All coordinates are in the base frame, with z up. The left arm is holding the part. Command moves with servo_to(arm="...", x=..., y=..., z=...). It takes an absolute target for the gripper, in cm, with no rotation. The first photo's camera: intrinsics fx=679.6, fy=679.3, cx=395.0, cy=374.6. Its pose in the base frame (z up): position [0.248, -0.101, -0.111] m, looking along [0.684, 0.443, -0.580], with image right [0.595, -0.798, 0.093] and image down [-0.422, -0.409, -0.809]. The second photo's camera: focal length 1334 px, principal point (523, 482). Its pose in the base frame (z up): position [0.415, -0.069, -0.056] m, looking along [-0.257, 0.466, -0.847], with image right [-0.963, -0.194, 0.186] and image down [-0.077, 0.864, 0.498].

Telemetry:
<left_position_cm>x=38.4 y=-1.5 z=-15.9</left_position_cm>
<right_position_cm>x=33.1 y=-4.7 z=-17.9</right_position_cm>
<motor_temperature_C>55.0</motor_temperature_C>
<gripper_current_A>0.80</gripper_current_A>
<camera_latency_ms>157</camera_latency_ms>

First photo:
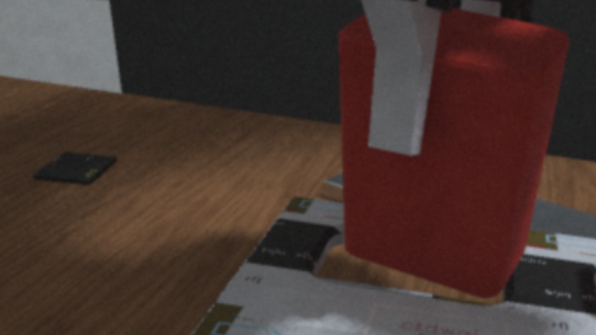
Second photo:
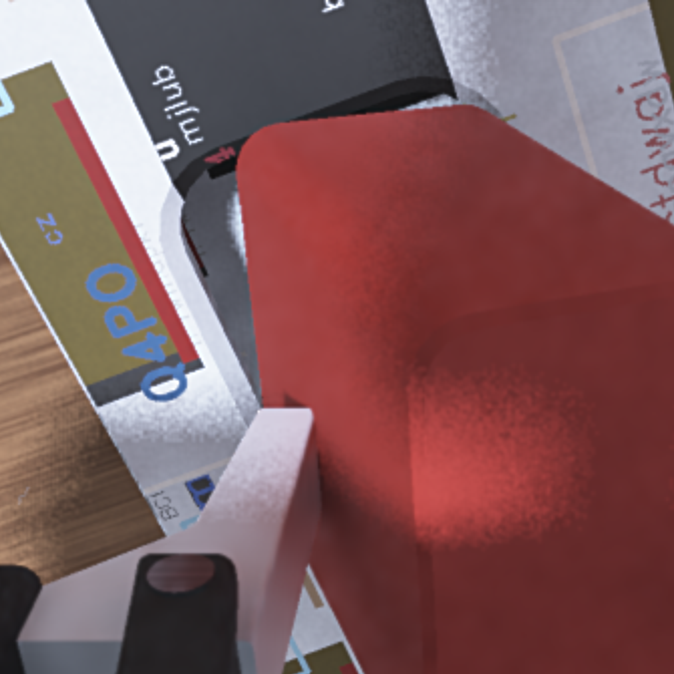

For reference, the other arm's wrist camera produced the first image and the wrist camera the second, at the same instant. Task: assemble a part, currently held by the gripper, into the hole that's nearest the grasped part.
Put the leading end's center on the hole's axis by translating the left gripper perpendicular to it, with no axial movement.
servo_to(arm="left", x=38.1, y=-1.0, z=-15.9)

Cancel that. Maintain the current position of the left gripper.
servo_to(arm="left", x=38.4, y=-1.5, z=-15.9)
